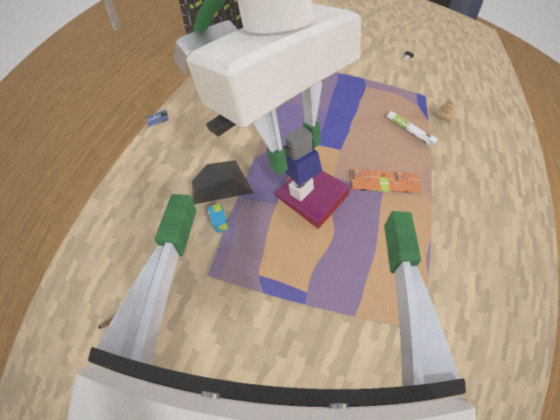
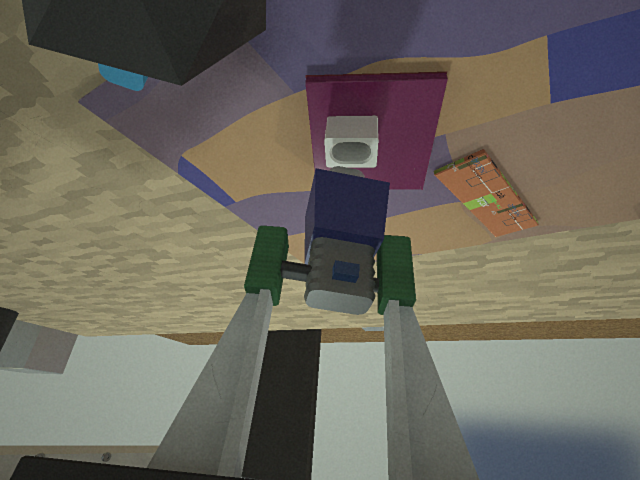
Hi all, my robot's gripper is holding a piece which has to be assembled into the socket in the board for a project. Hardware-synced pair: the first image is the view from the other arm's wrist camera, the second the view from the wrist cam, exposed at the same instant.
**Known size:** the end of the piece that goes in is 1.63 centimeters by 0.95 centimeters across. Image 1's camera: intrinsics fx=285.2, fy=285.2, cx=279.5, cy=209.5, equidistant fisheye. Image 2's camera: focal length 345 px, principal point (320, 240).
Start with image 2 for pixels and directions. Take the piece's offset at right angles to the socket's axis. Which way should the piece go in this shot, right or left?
It should go right.

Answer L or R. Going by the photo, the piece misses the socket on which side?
L

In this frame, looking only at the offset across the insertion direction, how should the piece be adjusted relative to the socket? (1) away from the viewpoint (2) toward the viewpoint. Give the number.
2

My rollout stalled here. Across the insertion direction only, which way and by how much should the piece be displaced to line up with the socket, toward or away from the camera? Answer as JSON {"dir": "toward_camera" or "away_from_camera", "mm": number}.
{"dir": "toward_camera", "mm": 5.4}

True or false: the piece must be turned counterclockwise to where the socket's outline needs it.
True

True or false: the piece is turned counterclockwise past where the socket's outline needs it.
False

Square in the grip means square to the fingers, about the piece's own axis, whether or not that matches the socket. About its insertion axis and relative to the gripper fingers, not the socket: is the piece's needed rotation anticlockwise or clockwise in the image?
anticlockwise
